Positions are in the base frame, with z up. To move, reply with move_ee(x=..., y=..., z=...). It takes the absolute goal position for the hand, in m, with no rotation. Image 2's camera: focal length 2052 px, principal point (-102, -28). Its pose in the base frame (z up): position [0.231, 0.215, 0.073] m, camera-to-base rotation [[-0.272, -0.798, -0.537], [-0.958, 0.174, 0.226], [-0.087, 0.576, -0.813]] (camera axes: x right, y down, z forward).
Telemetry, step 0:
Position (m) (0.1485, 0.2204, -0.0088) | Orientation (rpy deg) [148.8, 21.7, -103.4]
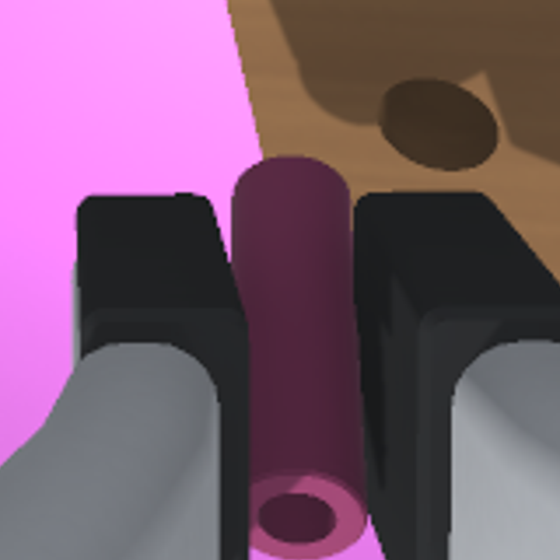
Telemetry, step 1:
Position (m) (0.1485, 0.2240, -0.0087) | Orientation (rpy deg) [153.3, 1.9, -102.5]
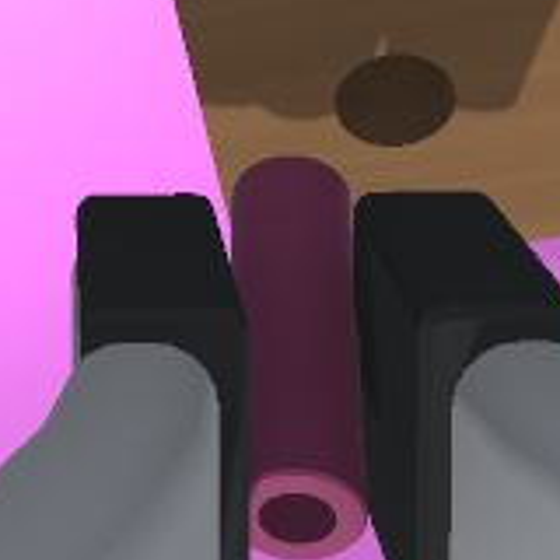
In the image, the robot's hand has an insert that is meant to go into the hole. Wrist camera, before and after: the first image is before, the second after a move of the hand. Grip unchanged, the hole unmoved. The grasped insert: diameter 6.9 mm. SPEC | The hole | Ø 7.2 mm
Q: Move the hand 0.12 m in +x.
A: move_ee(x=0.2685, y=0.2240, z=-0.0087)
